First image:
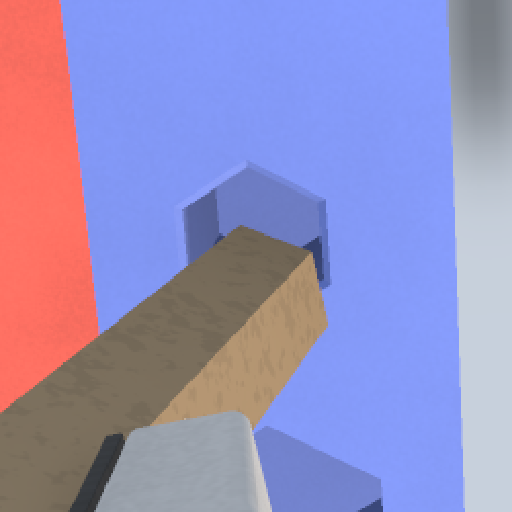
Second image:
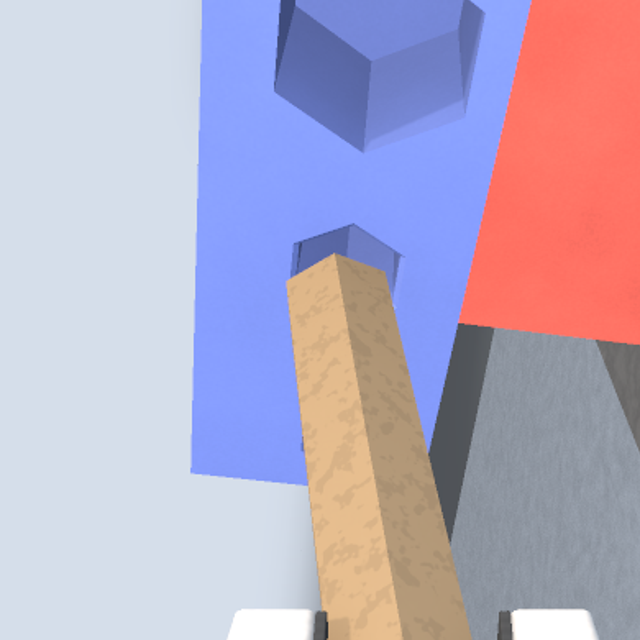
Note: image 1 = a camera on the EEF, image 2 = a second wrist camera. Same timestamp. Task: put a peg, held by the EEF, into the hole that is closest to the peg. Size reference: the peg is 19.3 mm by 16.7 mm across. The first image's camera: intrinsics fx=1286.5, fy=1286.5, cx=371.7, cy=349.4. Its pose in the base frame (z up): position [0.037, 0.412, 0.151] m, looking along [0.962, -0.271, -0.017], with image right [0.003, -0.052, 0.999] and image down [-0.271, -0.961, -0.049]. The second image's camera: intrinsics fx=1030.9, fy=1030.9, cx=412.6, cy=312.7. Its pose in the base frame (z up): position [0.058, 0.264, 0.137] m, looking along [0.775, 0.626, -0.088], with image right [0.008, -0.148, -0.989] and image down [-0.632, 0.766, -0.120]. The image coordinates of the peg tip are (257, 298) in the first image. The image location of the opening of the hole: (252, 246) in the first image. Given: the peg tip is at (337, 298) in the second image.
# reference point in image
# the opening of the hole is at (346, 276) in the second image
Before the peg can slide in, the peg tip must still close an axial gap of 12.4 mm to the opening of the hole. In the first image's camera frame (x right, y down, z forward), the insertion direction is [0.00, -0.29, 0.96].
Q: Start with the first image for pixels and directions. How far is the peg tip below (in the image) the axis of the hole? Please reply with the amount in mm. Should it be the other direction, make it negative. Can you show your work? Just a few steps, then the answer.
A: Tip at (257, 298), hole at (252, 246)
Gap along the axis ≈ 12.4 mm
Pushed straight in, it lands at (265, 275)
Its miss has a component of 29.8 px toward the bottom of the picture
Scale that way ≈ 7.19 px/mm
Offset = 29.8 / 7.19 = 4.1 mm
Answer: 4.1
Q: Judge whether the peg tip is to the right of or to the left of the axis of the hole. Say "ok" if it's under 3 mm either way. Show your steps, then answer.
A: Tip at (257, 298), hole at (252, 246)
Gap along the axis ≈ 12.4 mm
Pushed straight in, it lands at (265, 275)
Its miss has a component of 11.6 px to the right
Scale that way ≈ 7.35 px/mm
Offset = 11.6 / 7.35 = 1.6 mm
Answer: ok
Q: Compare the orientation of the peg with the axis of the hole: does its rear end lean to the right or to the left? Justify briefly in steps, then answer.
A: Tip at (257, 298)
50 mm back along its center line: (117, 442)
If it were straight, that would be at (208, 437)
The difference has a component of 92.3 px to the left
At about 11.07 px/mm, that's 92.3 / 11.07 = 8.3 mm
Its rear end leans asin(8.3 / 50) = 10° that way, so its tip points to the right
Answer: Left
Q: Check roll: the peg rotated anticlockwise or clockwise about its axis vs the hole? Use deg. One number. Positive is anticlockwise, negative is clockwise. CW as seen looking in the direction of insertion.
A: 9
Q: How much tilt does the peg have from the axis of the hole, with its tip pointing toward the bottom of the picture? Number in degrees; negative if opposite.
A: -1
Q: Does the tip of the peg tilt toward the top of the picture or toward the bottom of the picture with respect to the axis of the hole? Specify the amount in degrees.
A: 1 degree up
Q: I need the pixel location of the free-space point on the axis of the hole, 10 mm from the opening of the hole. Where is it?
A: (245, 262)
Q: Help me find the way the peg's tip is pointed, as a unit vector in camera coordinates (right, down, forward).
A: [0.17, -0.30, 0.94]
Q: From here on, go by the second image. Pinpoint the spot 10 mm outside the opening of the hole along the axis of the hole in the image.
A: (343, 310)
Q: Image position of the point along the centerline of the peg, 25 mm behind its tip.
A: (354, 399)
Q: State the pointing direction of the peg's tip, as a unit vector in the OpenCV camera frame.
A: [-0.16, -0.62, 0.76]
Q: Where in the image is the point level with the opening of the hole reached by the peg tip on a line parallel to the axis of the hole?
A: (341, 257)
